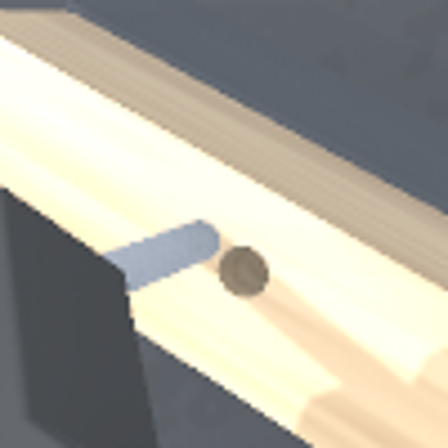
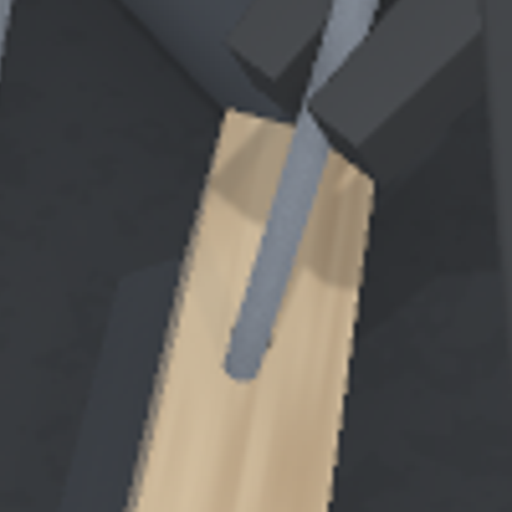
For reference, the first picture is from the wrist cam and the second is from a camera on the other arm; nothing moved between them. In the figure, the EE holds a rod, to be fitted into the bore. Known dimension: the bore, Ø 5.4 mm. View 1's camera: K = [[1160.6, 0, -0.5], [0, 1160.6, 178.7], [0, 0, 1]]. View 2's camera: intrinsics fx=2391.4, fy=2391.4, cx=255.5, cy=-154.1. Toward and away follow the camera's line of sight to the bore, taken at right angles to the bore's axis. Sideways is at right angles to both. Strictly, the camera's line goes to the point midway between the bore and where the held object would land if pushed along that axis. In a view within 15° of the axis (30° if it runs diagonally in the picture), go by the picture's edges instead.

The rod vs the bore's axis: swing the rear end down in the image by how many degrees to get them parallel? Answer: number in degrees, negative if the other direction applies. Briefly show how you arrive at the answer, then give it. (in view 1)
Tip at (200, 240)
10 mm back along its center line: (161, 255)
If it were straight, that would be at (161, 255)
The difference has a component of 0.0 px down in the image
At about 10.43 px/mm, that's 0.0 / 10.43 = 0.0 mm
Its rear end leans asin(0.0 / 10) = 0° that way
Answer: 0
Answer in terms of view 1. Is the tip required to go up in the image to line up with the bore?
no
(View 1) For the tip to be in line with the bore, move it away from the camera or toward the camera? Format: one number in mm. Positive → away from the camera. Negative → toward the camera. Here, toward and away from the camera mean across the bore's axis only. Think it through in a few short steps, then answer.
View 1: tip at (200, 240), bore at (243, 272)
View 2: tip at (240, 367), bore at (251, 336)
Let g be the gap along the axis, d the offset away from view 1's camera, and s the offset downward in view 1
s ≈ -4.7 mm
In view 1 it looks 2.4 mm out along the axis: 0.38 g + 0.92 d + 0.05 s = 2.4
In view 2 it looks -3.8 mm out along the axis: 0.7 g - 0.37 d + 0.61 s = -3.8
Solving: g = 0.1 mm, d = 2.8 mm
Answer: -2.8
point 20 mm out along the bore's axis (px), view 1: (163, 311)
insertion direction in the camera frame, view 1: [0.53, -0.10, 0.84]
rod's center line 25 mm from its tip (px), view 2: (288, 215)
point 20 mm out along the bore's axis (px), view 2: (289, 216)
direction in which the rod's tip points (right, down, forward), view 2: [-0.22, 0.80, 0.56]
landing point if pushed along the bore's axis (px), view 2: (240, 368)
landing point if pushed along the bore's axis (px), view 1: (201, 240)
